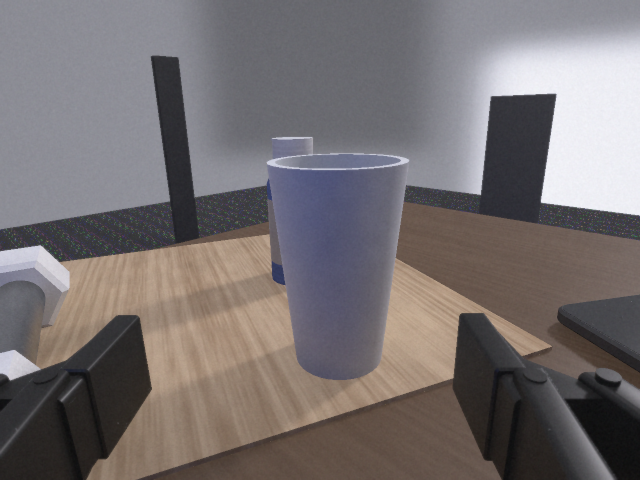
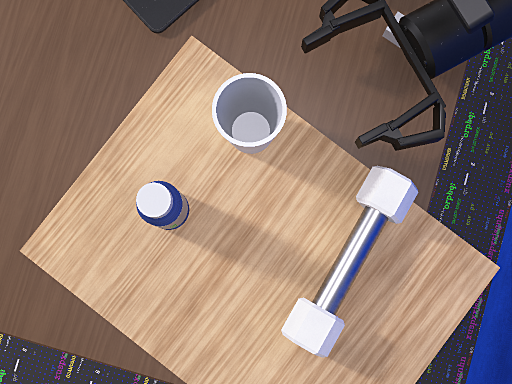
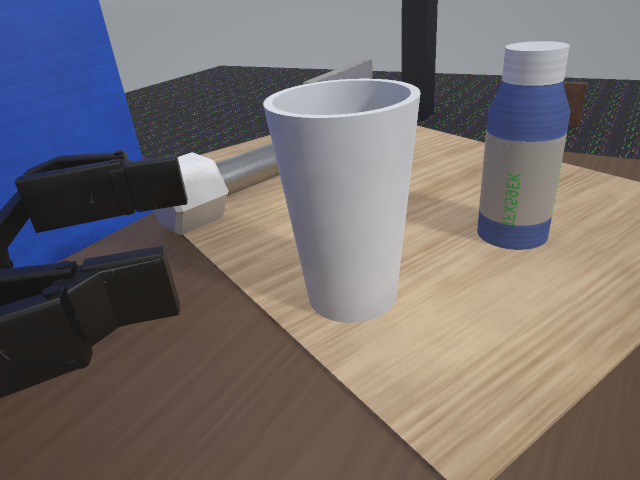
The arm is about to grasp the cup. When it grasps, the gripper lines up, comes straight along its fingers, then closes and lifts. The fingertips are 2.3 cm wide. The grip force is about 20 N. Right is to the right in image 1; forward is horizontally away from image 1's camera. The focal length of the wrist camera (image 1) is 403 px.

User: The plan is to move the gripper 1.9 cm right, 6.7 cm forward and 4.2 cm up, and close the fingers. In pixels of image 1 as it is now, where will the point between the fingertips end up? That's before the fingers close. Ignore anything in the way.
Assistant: (348, 177)

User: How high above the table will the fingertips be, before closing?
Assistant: 9.1 cm

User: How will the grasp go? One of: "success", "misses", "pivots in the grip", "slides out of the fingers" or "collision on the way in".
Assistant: success
